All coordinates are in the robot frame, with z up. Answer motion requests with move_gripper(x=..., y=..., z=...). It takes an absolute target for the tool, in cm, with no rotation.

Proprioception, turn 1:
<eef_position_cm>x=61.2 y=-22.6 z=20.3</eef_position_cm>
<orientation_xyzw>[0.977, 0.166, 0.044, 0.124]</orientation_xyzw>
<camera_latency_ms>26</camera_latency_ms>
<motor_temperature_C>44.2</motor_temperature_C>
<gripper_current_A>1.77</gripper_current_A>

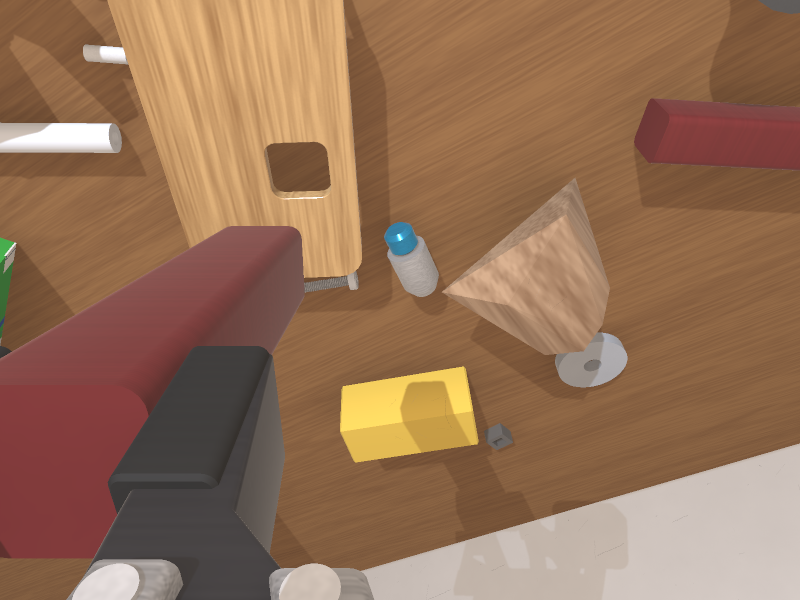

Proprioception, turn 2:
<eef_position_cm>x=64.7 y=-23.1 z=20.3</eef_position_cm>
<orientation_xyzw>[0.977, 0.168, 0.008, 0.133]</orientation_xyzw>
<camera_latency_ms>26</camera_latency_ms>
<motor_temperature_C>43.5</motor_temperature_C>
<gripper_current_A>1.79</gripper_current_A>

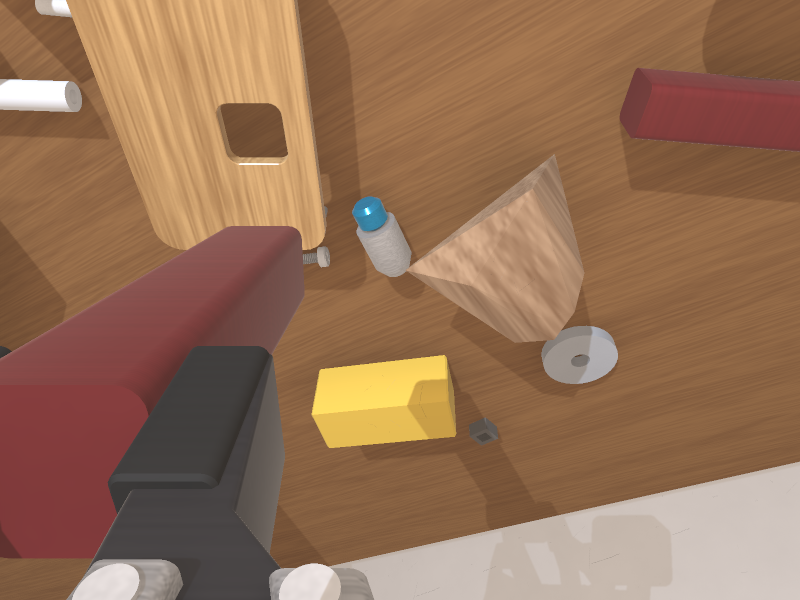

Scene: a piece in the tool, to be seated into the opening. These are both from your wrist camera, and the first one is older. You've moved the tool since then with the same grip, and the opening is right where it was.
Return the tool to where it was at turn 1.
move_gripper(x=61.2, y=-22.6, z=20.3)

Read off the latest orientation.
[0.977, 0.168, 0.008, 0.133]
